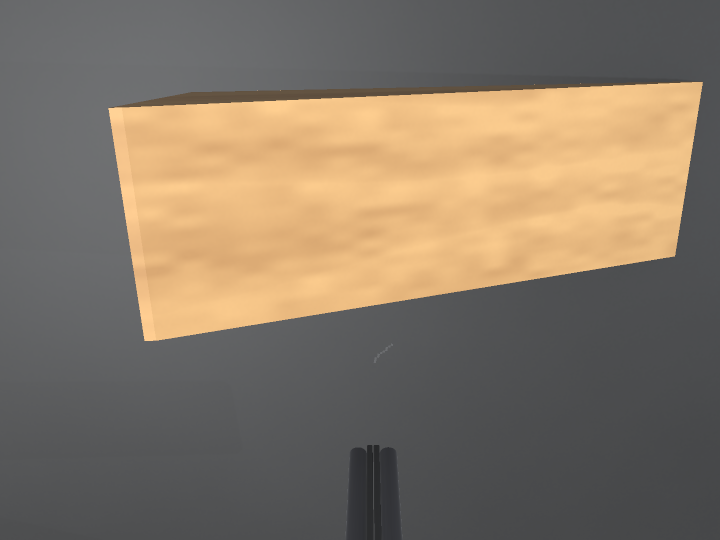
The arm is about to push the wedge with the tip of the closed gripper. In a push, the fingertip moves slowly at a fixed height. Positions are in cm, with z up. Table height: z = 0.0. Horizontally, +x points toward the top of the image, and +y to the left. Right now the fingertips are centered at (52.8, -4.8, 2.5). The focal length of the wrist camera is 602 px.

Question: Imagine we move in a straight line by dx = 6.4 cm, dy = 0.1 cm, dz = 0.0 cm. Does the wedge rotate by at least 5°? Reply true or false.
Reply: false

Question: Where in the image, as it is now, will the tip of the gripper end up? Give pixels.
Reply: (369, 201)

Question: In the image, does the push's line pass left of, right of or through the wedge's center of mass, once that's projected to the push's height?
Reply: Through it
